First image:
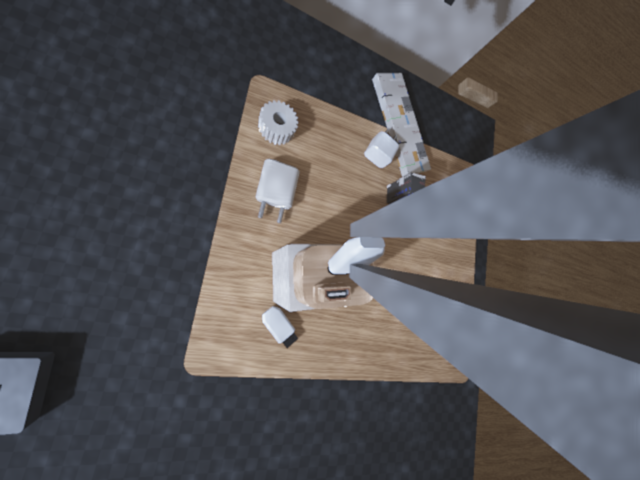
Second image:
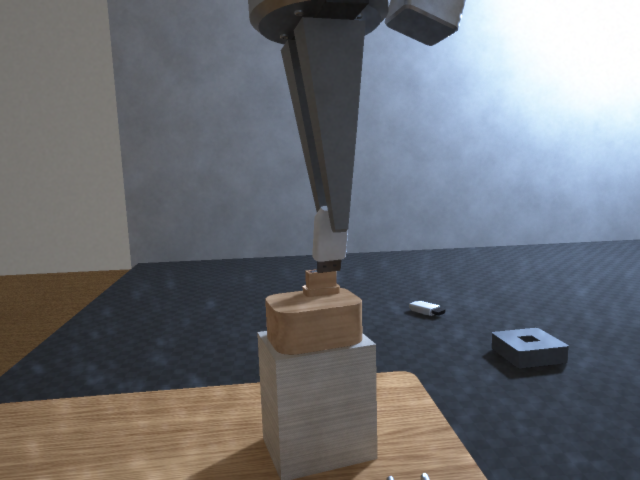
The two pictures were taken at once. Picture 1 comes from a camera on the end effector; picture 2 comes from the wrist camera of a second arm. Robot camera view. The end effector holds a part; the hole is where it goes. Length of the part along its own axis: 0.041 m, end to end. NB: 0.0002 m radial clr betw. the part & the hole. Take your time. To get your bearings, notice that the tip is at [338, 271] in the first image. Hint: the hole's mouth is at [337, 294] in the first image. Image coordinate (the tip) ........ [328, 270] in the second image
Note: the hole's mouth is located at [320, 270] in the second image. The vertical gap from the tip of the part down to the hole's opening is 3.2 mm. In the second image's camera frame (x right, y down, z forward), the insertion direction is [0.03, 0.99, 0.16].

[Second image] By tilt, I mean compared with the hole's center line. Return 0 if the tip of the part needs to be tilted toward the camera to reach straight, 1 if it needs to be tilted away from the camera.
0
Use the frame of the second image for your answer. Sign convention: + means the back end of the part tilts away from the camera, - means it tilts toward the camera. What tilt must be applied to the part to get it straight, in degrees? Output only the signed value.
+18
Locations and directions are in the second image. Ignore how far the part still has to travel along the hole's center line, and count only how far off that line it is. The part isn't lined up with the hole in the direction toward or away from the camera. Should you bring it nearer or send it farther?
Farther
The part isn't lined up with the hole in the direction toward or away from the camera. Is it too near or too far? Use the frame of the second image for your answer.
Too near
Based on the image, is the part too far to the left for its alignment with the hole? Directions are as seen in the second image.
No
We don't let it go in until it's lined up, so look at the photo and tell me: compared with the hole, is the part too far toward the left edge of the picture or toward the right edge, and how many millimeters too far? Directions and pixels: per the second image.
Toward the right edge, 4.5 mm
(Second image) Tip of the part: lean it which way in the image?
Right
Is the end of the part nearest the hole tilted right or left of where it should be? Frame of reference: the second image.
left
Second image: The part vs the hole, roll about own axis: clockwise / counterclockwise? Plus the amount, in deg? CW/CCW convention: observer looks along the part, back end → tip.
1 degree clockwise
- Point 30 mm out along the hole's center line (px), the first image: [362, 298]
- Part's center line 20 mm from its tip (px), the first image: [353, 258]
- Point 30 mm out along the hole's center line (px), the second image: [319, 222]
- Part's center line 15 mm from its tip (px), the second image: [329, 247]
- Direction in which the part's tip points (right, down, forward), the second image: [-0.06, 0.89, 0.45]
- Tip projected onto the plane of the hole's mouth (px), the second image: [328, 275]
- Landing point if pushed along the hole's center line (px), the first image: [336, 271]
